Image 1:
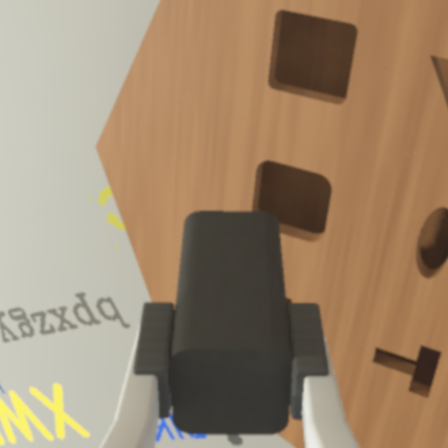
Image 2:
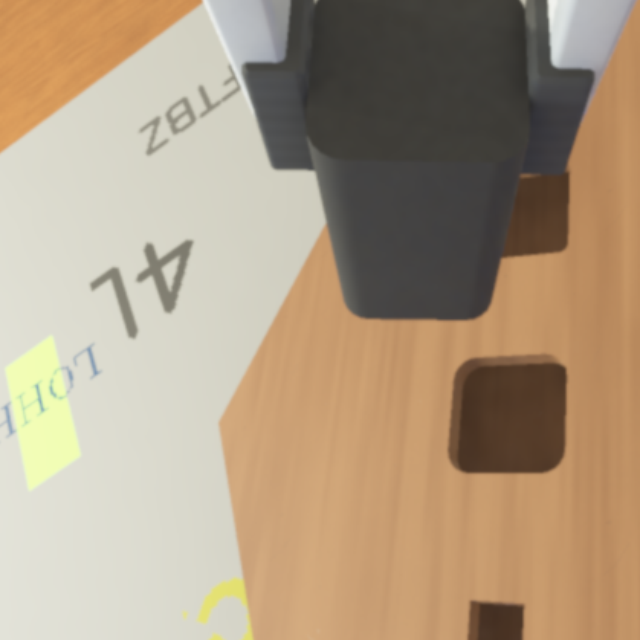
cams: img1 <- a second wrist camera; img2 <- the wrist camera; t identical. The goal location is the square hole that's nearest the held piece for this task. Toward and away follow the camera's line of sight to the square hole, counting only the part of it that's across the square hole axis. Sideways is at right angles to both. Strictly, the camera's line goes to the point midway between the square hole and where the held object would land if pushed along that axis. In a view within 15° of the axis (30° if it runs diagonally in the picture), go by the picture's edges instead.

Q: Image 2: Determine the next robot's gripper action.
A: Swing the held piece's back end 23 deg left and 3 deg up in the image, pivoting on its leading end. Twist it 4 deg clockwise, as seen from its back end. Shift the held piece 1.6 mm left and 11.0 mm down in the image. Then guide it straight in.
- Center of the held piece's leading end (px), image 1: (231, 250)
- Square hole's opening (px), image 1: (290, 201)
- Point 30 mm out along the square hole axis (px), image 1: (250, 255)
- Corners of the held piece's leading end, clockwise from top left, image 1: (183, 210), (280, 211), (276, 287), (185, 286)
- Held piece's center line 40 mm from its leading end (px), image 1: (230, 381)
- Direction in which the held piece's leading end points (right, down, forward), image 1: [0.02, -0.51, 0.86]
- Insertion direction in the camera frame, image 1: [0.41, -0.42, 0.81]
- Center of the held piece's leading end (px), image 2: (418, 251)
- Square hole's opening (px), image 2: (506, 412)
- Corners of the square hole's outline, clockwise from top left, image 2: (455, 358), (567, 352), (564, 473), (445, 473)
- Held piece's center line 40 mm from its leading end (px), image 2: (419, 85)
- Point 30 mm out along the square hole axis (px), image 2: (447, 359)
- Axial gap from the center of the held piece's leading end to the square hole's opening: 45.5 mm
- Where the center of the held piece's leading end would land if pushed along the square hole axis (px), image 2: (512, 356)
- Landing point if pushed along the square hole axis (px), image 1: (297, 168)
